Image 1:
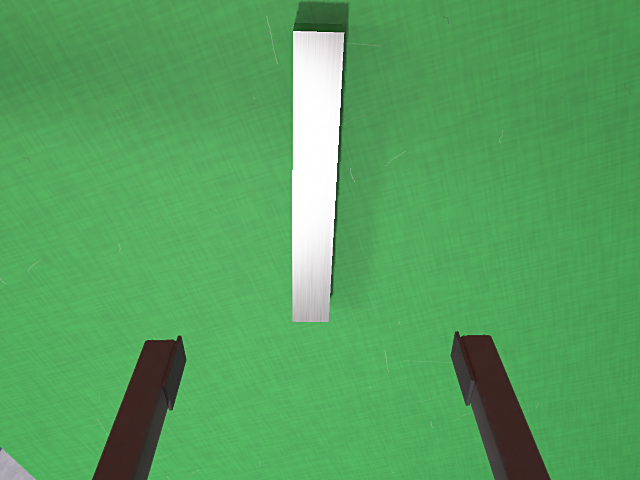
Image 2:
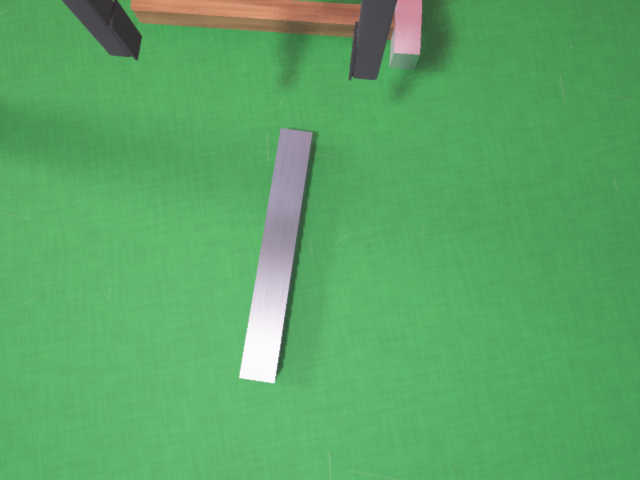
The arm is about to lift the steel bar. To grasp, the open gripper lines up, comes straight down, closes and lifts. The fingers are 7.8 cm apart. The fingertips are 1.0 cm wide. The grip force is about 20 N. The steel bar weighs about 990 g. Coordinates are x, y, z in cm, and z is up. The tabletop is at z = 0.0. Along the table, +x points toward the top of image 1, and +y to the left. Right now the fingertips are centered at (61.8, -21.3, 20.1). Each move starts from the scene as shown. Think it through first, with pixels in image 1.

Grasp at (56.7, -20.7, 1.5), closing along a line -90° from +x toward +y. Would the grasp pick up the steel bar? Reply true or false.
Open fingertips: (245, 197) and (365, 195)
Their height above the table: 1.5 cm
Way in: clear.
The fingers overlap it by 0.8 cm from their tips.
Width at the pads: 2.7 cm
Once gripped, the pads press on it head-on.
Weight: about 990 g
Center of mass: (313, 193), 0.0 cm horizontally from the middle of where it's gripped
The pads can hold that.
Answer: true

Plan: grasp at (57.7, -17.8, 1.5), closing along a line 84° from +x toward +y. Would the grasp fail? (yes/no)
Open fingertips: (199, 178) and (321, 189)
Their height above the table: 1.5 cm
Way in: a finger hits the steel bar at (323, 187).
Answer: yes

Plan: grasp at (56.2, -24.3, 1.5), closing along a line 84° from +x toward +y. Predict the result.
Open fingertips: (301, 197) and (419, 207)
Their height above the table: 1.5 cm
Way in: a finger hits the steel bar at (299, 209).
Answer: A finger hits the steel bar on the way in.
